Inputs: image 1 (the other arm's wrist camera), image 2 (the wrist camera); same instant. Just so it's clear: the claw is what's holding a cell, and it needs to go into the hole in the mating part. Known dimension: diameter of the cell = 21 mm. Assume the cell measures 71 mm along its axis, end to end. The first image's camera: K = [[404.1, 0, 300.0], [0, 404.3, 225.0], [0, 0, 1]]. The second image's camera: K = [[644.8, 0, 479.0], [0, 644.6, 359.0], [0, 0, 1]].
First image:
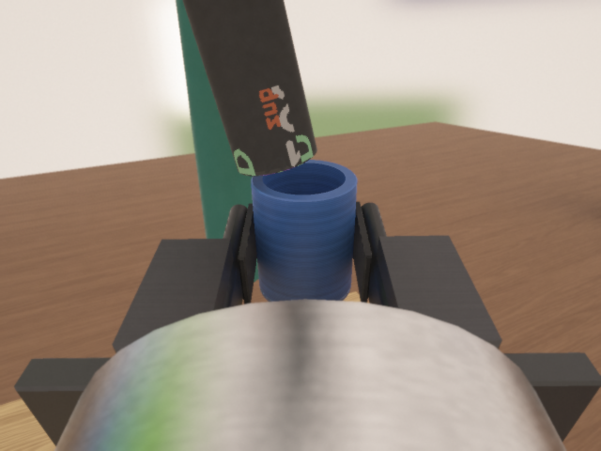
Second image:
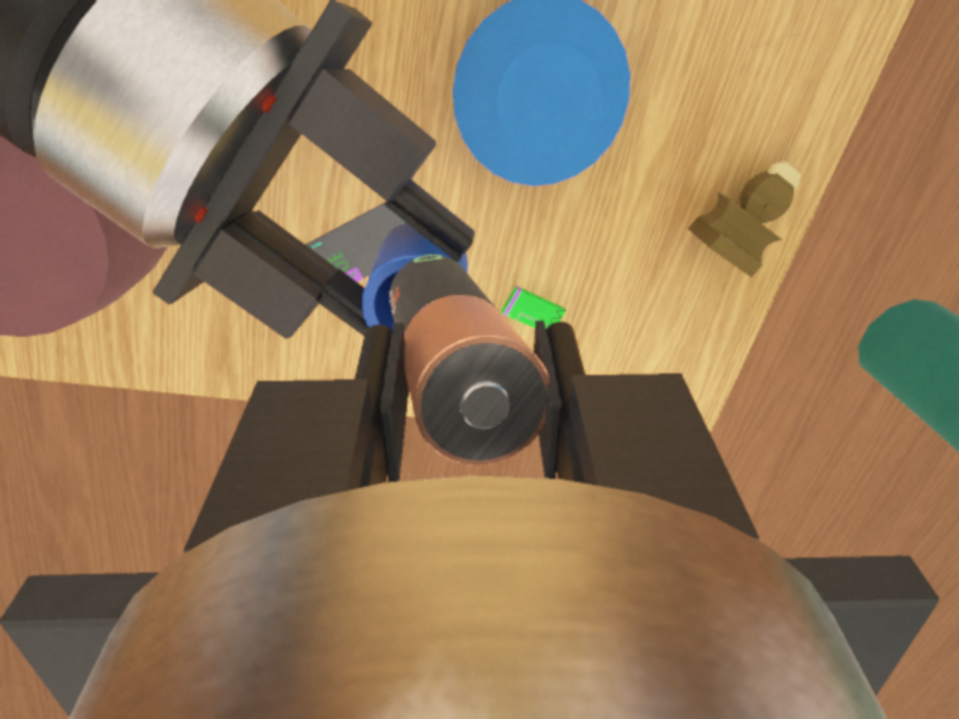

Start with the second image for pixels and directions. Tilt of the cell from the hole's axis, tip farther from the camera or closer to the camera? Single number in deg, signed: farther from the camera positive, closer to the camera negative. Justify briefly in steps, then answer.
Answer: Tip at [432, 296]
50 mm back along its center line: [463, 360]
If it were straight, that would be at [420, 400]
The difference has a component of 42.4 px closer to the camera
At about 4.85 px/mm, that's 42.4 / 4.85 = 8.7 mm
Its rear end leans asin(8.7 / 50) = 10° that way, so its tip points farther from the camera
So: 10

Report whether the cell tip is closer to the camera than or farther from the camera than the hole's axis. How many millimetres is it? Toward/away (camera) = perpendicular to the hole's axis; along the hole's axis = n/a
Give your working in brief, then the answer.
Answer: The second image: tip at [432, 296], hole at [415, 307]
The first image: tip at [277, 160], hole at [304, 177]
Let g be the gap along the axis, d the offset away from the second image's camera, and s the offset to the right in the second image
s ≈ 3.8 mm
In the second image it looks -3.4 mm out along the axis: 0.4 g + 0.92 d - 0.03 s = -3.4
In the first image it looks 4.5 mm out along the axis: 0.92 g + 0.19 d + 0.34 s = 4.5
Solving: g = 4.6 mm, d = -5.6 mm
So: 5.6 mm closer

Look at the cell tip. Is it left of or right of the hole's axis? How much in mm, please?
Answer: 3.8 mm right
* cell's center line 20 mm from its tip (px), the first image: [255, 80]
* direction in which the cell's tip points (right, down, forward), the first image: [0.23, 0.86, 0.45]
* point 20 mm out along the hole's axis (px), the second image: [409, 341]
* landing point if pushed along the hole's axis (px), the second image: [433, 289]
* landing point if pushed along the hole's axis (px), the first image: [278, 176]
